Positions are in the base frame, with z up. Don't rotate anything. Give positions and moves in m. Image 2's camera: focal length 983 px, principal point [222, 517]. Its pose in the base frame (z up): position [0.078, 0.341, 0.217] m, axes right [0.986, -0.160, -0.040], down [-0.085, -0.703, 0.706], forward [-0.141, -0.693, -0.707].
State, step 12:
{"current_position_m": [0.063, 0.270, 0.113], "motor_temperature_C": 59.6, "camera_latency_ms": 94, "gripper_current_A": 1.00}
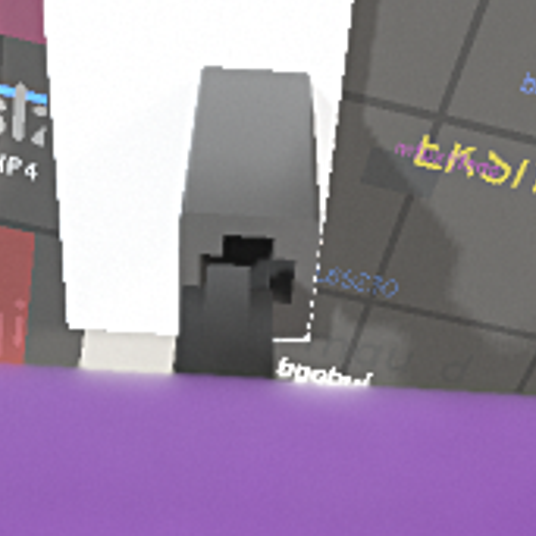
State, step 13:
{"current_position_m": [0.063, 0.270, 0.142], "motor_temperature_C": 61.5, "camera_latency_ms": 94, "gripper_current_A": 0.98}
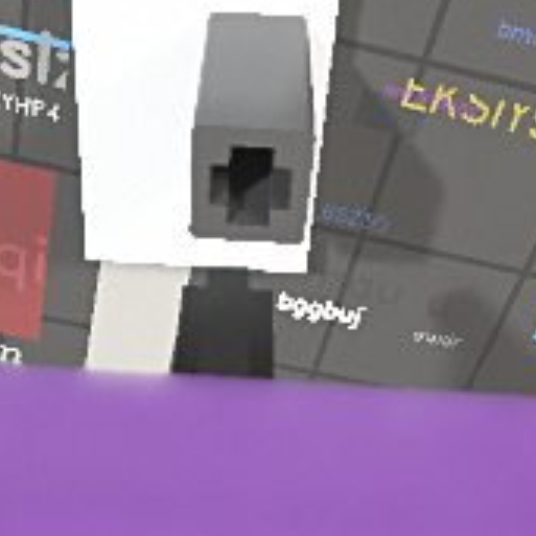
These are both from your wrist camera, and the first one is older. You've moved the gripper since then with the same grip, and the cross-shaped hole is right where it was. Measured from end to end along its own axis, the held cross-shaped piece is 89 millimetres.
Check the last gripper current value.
0.98 A
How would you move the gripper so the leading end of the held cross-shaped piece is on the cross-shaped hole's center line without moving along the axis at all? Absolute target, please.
[0.065, 0.268, 0.142]
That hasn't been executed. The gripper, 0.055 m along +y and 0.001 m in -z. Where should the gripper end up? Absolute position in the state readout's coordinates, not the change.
[0.063, 0.325, 0.141]
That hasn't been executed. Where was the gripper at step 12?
[0.063, 0.270, 0.113]
